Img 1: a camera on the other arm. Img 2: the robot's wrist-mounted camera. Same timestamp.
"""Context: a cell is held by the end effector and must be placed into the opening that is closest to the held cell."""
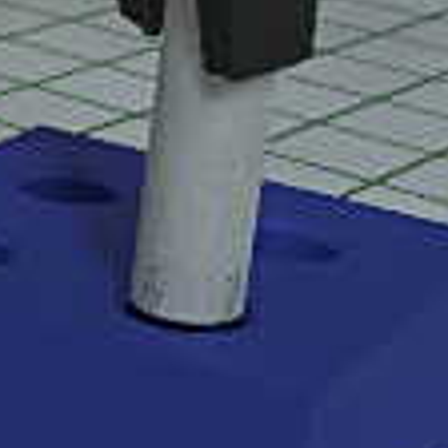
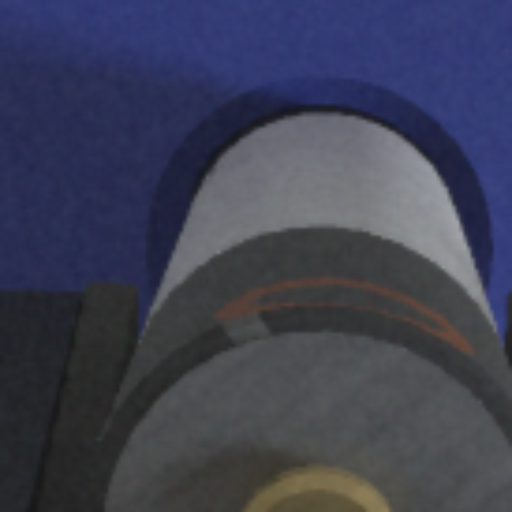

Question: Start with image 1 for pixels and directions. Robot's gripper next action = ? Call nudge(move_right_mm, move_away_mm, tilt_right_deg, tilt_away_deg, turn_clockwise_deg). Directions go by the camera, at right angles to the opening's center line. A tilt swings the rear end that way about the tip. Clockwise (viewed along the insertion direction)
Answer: nudge(-0.1, 0.1, 0, 0, 0)
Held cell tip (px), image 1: (185,304)
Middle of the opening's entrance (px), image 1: (184,305)
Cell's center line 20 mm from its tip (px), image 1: (213,100)
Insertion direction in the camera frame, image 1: [-0.07, 0.93, 0.37]
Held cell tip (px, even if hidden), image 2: (322,248)
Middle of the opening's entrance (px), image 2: (318,249)
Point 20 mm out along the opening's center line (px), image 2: (316,342)
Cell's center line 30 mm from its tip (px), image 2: (319,411)
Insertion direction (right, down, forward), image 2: [0.02, -0.14, 0.99]
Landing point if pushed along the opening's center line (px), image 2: (322,248)
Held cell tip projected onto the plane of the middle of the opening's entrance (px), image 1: (185,306)
